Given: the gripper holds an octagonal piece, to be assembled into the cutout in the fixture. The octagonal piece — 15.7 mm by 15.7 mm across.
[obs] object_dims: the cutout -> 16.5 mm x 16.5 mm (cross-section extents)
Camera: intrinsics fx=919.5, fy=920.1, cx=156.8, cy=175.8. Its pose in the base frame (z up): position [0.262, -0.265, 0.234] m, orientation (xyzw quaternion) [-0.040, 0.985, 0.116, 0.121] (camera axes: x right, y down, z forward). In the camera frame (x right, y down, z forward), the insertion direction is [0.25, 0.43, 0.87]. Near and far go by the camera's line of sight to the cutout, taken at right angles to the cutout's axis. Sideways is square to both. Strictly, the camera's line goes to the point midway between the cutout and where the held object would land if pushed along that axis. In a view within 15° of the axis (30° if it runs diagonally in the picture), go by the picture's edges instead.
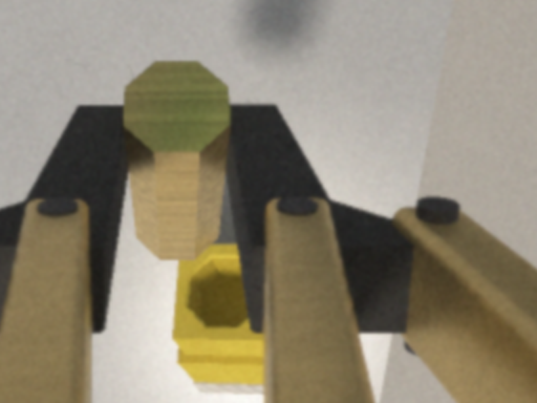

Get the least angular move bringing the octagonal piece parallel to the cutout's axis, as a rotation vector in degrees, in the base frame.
[-2, 10, 8]
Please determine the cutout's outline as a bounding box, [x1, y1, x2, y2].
[188, 257, 259, 326]
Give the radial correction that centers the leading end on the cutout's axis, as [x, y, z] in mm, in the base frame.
[-1.3, -0.1, 0.1]
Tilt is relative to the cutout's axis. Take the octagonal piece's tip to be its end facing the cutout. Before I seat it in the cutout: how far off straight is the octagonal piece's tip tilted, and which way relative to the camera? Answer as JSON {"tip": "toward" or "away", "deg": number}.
{"tip": "away", "deg": 6}
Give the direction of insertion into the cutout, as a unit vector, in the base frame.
[-0.08, 0.61, -0.79]
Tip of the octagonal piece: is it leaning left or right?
Left.
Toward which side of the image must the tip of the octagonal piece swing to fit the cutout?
Right
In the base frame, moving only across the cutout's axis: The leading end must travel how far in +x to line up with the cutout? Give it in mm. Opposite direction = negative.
-1
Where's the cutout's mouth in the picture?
(223, 291)
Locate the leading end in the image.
(177, 222)
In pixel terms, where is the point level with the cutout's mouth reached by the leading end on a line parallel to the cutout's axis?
(218, 290)
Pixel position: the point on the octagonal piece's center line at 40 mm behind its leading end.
(176, 119)
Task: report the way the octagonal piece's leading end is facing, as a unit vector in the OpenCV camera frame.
[0.02, 0.44, 0.90]
